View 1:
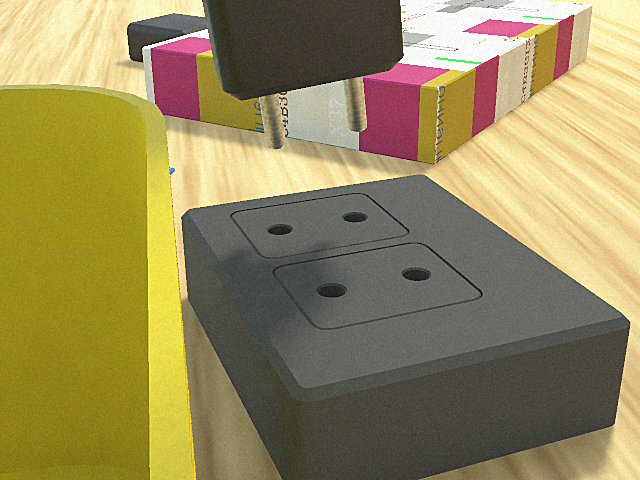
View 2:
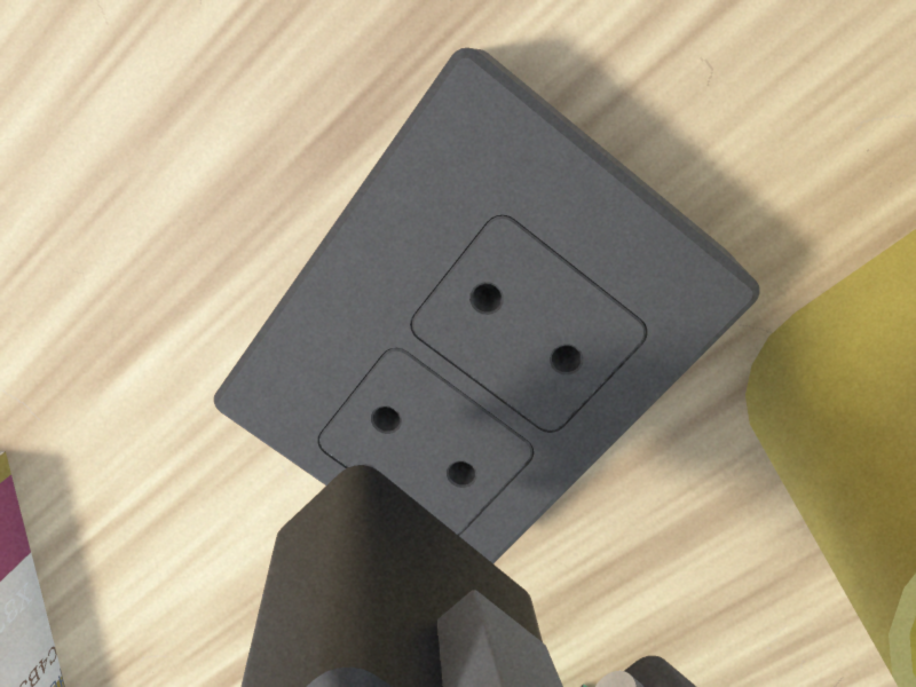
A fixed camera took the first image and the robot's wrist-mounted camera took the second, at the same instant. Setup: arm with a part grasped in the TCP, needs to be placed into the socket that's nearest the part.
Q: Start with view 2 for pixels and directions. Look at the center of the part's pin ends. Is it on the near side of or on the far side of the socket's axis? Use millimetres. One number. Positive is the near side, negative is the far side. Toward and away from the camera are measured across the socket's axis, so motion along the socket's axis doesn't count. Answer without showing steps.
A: 0.1
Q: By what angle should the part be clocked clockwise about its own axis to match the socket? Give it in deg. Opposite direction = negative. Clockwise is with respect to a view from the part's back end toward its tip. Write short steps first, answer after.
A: Across its tip, its midline runs from (397, 513) to (414, 498)
Matched to the socket, that would run from (398, 514) to (412, 497)
So it's rolled about 9° clockwise
Final answer: -9
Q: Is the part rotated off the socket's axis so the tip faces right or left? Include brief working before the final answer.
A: Tip at (405, 505)
30 mm back along its center line: (410, 629)
If it were straight, that would be at (368, 628)
The difference has a component of 40.6 px right
At about 7.32 px/mm, that's 40.6 / 7.32 = 5.5 mm
Its back end leans asin(5.5 / 30) = 11° that way, so its tip points left
Final answer: Left
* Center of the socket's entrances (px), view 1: (317, 223)
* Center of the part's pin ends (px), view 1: (317, 137)
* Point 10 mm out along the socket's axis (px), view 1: (317, 183)
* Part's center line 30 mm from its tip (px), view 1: (300, 8)
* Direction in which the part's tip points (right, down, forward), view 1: [0.11, 0.82, 0.56]
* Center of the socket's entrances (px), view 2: (424, 447)
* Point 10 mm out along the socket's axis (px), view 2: (416, 473)
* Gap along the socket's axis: 21.2 mm
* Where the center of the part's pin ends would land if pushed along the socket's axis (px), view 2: (423, 446)
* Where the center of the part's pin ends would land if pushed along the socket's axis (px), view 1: (318, 223)
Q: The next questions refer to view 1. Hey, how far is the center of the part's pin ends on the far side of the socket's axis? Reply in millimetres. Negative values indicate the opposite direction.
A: 0.0
